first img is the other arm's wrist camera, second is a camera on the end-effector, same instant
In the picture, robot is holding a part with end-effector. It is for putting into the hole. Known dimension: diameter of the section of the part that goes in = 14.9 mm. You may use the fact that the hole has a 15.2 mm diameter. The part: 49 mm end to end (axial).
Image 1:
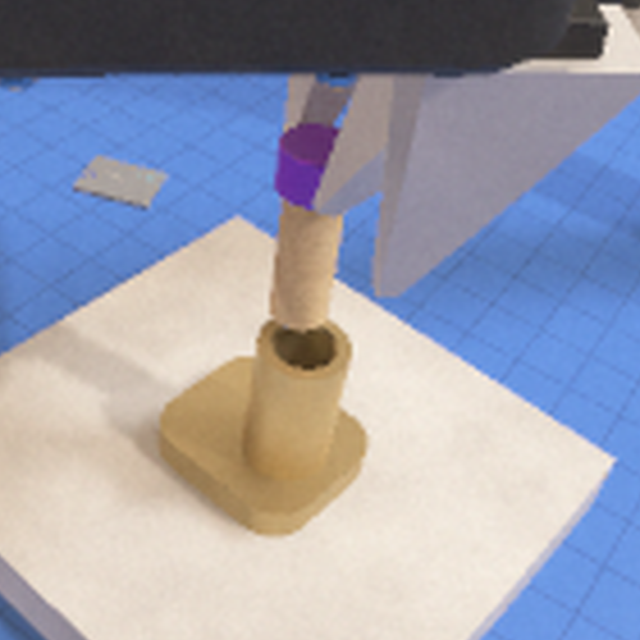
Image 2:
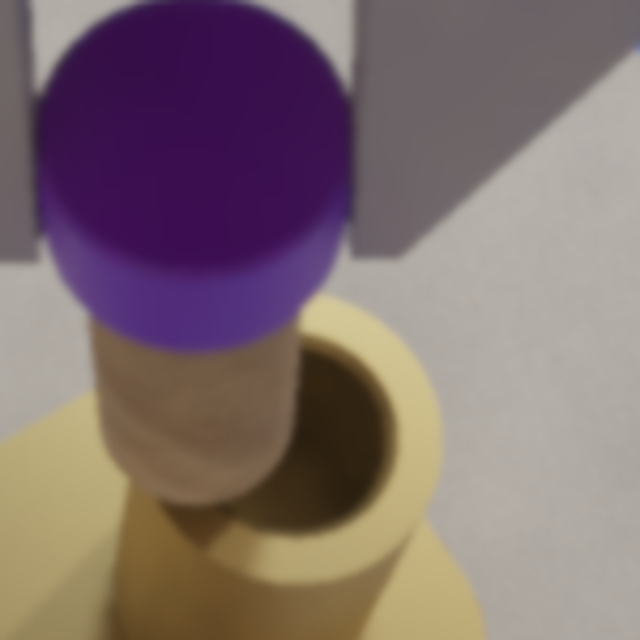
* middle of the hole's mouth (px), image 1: [304, 345]
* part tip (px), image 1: [298, 314]
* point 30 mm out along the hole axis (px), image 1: [322, 251]
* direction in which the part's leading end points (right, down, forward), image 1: [-0.05, 0.84, 0.54]
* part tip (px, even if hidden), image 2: [195, 414]
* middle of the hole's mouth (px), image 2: [291, 432]
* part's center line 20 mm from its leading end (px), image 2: [194, 314]
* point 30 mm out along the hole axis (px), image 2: [341, 281]
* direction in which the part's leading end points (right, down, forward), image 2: [-0.01, 0.48, 0.88]
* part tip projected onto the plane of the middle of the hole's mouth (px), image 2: [191, 428]
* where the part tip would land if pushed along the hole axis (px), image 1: [296, 323]
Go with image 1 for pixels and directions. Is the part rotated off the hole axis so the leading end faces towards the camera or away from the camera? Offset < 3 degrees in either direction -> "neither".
towards
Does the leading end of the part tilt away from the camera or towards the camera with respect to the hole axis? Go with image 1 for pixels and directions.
towards
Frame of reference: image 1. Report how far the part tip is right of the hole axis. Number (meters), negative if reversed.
-0.0031
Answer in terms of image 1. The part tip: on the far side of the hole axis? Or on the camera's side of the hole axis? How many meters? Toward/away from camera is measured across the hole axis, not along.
0.0071 m to the far side
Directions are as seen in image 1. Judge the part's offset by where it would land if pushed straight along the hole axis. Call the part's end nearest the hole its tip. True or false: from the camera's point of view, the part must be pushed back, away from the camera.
False
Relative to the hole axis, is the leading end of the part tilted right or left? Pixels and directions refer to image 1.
right
